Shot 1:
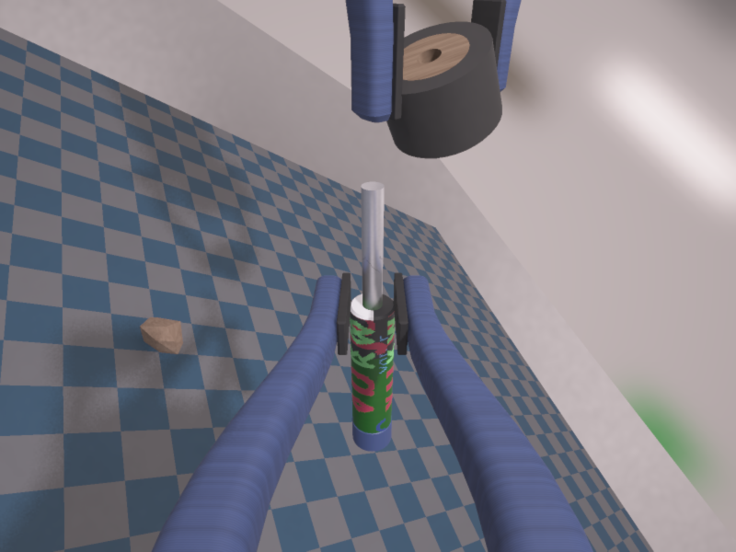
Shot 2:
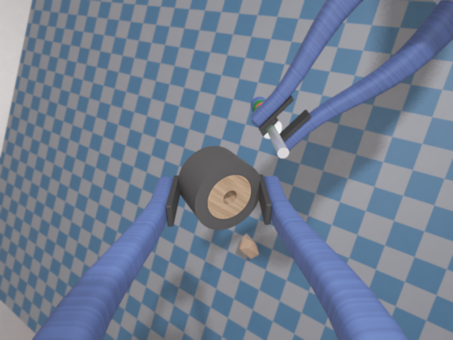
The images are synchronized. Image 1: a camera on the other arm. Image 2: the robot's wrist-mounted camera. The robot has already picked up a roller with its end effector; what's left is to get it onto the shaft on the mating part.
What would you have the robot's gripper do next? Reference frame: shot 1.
Swing the roller's tail end 17.5 degrees right and 20.1 degrees to the far side, pivoting on its leading end. Move the roller 18.2 mm left and 31.9 mm to the near side. Then guide it straight on.
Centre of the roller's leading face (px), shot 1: (446, 123)
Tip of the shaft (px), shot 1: (372, 186)
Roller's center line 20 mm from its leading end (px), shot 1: (429, 57)
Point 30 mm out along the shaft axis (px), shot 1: (373, 47)
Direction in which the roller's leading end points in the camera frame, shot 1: [0.33, 0.60, 0.73]
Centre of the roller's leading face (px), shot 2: (209, 176)
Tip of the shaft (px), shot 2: (283, 153)
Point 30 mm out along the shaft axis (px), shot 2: (299, 184)
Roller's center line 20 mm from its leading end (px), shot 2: (229, 196)
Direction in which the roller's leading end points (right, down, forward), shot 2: [-0.48, -0.39, 0.79]
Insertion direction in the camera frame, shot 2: [-0.04, -0.45, 0.89]
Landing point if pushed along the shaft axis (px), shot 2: (209, 170)
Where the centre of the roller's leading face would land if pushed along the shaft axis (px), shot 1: (444, 146)
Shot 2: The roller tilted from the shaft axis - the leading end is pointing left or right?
Left
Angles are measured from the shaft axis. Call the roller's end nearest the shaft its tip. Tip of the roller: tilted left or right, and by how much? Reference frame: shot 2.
Left by 25.9°
